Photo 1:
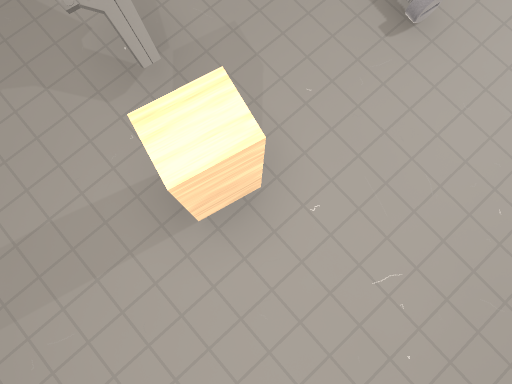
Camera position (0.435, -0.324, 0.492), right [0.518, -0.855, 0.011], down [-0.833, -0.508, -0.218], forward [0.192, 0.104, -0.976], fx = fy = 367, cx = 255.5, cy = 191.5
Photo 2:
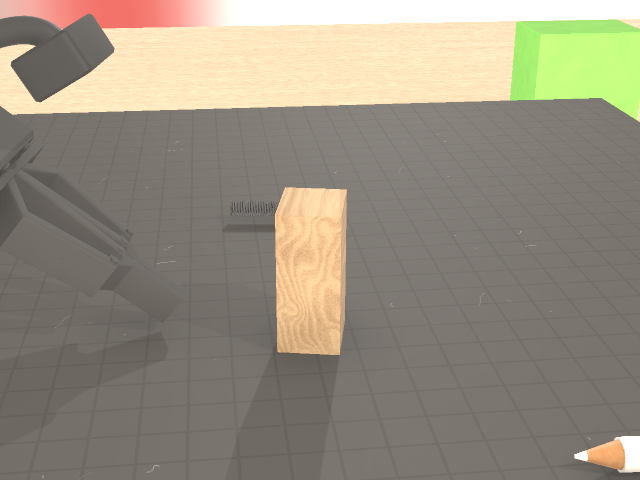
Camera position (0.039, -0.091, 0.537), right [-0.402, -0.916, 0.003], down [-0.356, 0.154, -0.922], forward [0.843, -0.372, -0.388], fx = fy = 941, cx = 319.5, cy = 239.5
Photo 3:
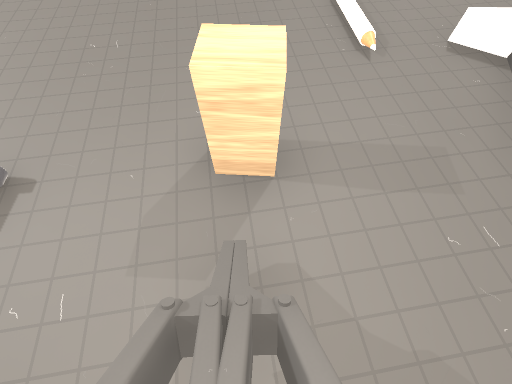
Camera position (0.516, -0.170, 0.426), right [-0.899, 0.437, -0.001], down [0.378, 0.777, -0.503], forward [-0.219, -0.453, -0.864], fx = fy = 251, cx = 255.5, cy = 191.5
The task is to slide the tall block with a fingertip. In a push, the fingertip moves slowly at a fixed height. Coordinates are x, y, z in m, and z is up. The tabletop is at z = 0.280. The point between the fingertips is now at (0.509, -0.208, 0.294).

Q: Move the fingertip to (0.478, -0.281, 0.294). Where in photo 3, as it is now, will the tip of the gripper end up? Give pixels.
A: (234, 142)

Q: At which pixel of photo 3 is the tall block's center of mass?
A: (244, 113)

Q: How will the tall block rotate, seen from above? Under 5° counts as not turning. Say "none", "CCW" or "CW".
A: CW
